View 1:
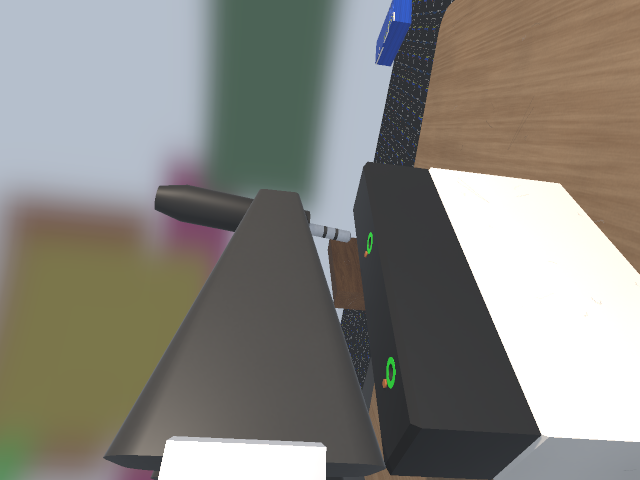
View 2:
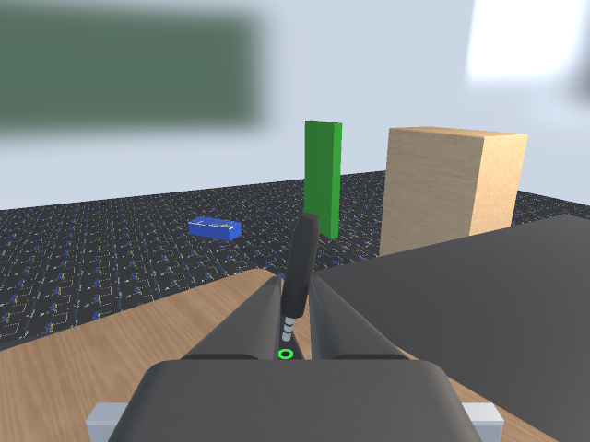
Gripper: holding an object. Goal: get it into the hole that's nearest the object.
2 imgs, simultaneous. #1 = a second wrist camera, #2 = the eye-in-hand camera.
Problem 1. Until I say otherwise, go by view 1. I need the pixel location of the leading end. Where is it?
[349, 237]
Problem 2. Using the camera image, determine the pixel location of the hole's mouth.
[369, 243]
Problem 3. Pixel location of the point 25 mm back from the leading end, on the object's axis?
[268, 220]
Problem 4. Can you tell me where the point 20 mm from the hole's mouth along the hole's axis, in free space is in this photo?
[304, 236]
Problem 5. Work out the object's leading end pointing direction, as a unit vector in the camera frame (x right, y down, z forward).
[0.95, 0.19, 0.24]
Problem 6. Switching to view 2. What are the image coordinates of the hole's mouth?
[285, 354]
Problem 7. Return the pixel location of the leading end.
[285, 339]
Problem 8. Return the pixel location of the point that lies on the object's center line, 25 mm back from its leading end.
[295, 287]
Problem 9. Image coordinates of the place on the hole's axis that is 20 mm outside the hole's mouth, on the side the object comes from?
[285, 312]
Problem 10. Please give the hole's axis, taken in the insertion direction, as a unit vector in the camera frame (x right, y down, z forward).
[0.00, 0.95, 0.31]
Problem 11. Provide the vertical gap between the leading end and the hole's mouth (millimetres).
6.3
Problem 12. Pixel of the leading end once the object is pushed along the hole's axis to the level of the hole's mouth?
[286, 351]
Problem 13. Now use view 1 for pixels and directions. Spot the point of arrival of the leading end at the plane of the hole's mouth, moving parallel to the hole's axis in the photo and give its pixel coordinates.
[369, 239]
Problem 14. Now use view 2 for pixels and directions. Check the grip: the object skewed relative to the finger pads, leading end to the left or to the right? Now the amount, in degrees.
10° left
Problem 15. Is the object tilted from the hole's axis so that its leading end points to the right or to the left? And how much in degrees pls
10° left
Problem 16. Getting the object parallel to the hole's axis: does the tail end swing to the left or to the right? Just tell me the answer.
Left
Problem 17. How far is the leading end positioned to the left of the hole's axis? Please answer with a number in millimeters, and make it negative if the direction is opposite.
-0.2
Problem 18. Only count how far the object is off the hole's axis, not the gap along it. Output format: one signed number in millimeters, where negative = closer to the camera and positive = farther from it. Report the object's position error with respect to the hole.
1.3
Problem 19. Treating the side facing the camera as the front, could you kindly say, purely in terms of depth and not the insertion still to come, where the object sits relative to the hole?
Behind it
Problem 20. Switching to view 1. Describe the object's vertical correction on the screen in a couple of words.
Move it down
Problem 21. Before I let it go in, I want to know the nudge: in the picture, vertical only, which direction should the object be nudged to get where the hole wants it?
Down
